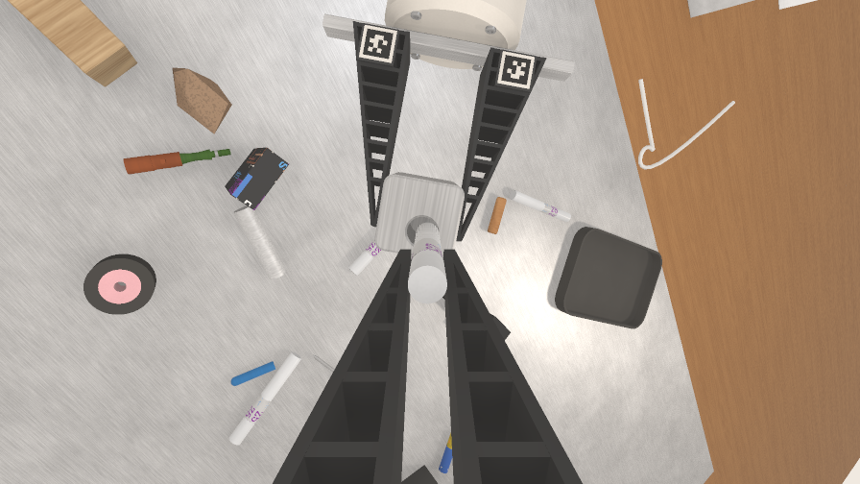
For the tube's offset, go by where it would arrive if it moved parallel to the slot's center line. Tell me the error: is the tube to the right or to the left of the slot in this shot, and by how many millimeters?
To the right, 3 millimeters

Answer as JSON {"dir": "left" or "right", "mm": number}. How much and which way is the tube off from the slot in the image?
{"dir": "right", "mm": 3}

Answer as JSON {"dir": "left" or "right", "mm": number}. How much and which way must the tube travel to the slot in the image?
{"dir": "left", "mm": 3}
